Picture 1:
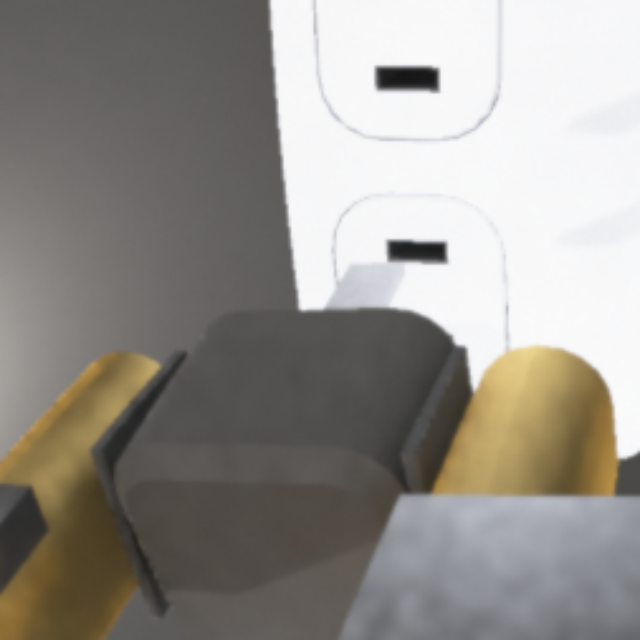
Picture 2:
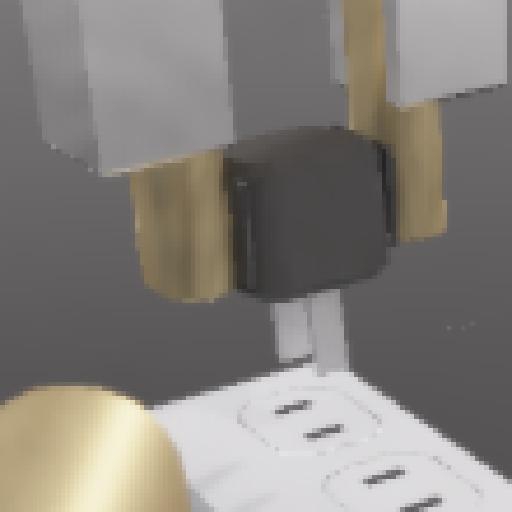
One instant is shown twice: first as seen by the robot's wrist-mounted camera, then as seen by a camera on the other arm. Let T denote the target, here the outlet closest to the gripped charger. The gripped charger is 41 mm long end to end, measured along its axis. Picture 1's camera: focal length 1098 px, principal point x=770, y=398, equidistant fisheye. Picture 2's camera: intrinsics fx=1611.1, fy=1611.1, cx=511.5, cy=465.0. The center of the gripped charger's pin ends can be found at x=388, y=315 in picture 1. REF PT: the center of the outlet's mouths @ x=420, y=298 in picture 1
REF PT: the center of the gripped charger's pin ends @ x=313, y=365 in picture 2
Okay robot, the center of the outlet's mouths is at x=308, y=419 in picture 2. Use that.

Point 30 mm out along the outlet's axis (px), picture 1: x=345, y=427
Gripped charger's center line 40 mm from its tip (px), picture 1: x=272, y=568
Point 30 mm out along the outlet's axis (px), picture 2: x=295, y=269
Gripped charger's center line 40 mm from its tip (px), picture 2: x=283, y=147
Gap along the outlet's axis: 12.6 mm
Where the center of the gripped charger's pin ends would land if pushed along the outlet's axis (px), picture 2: x=319, y=427
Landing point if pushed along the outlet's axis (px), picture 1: x=417, y=269
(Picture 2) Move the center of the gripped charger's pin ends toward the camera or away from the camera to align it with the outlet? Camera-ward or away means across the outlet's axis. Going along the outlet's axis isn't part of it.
Away
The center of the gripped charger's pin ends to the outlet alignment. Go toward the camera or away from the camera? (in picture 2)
Away
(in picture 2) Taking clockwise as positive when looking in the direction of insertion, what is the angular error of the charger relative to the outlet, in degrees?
-4°
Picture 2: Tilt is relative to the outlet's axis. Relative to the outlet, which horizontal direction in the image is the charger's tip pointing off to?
Right
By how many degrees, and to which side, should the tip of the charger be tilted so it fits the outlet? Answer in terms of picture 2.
3° to the left
